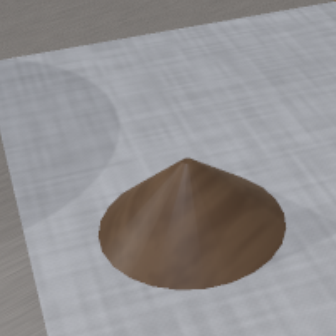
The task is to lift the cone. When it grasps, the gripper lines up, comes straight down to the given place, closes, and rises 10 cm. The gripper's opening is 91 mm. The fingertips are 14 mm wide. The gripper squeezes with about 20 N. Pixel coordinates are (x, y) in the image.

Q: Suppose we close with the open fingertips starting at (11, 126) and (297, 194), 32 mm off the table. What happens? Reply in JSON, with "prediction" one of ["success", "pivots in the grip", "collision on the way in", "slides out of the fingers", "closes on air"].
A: {"prediction": "closes on air"}
